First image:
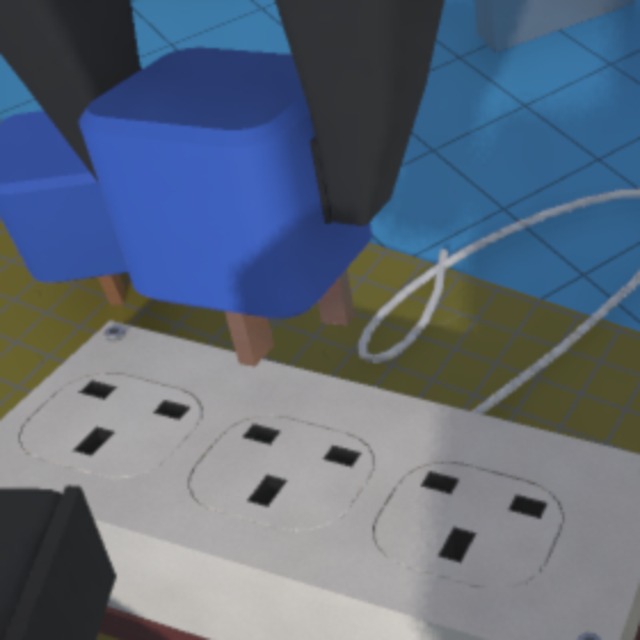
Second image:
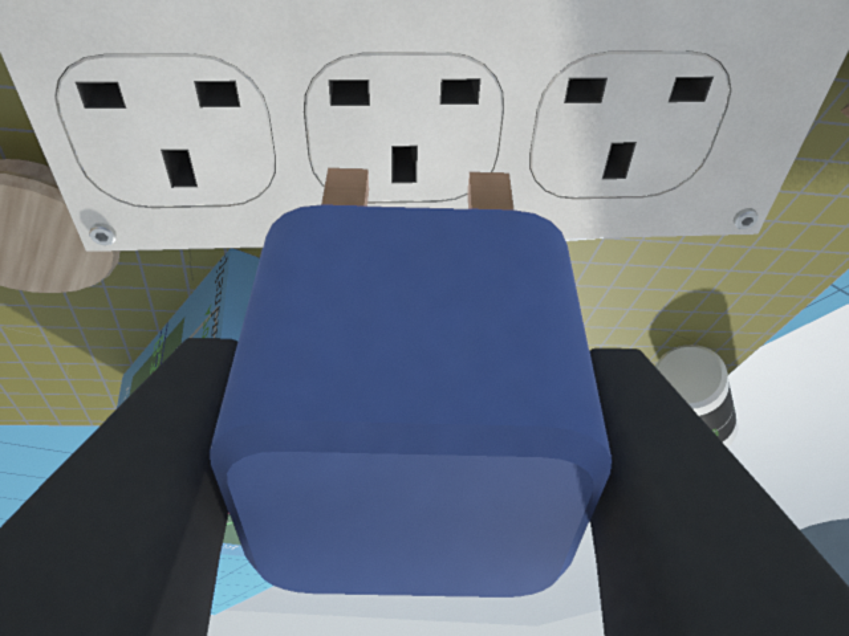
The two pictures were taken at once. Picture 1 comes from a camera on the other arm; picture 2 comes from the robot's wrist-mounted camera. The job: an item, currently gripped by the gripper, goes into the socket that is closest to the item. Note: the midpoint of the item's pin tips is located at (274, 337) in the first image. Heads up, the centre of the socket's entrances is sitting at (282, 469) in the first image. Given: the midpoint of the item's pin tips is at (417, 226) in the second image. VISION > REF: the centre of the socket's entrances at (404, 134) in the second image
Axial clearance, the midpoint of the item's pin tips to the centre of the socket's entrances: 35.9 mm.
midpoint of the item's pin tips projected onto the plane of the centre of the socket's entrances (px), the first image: (292, 457)
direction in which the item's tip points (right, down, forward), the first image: [0.05, 0.75, 0.66]
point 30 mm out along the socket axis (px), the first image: (266, 370)
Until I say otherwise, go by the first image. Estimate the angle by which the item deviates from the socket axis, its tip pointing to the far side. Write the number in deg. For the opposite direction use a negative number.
-3
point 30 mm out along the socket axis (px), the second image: (413, 225)
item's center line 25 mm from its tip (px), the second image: (414, 336)
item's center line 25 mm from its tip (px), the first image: (249, 234)
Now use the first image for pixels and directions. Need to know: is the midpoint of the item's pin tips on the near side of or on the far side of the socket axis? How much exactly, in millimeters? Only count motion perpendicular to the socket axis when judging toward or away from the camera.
far side, 3.8 mm
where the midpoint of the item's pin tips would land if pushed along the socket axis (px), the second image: (405, 114)
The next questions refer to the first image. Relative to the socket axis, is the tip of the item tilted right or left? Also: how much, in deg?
right, 4°
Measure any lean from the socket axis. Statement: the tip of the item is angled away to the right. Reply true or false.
true
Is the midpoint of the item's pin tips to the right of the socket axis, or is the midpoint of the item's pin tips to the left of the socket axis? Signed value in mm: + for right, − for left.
+2.7
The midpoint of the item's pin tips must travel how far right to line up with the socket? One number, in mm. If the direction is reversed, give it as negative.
-2.7
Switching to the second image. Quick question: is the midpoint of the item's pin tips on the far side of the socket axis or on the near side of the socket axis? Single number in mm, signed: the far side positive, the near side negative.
-4.6
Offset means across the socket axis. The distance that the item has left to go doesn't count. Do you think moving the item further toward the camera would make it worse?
Yes
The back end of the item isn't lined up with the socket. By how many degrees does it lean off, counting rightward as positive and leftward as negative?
-5°
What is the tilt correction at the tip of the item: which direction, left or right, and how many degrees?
Left, 5°
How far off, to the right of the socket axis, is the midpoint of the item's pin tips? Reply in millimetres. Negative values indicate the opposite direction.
+0.6
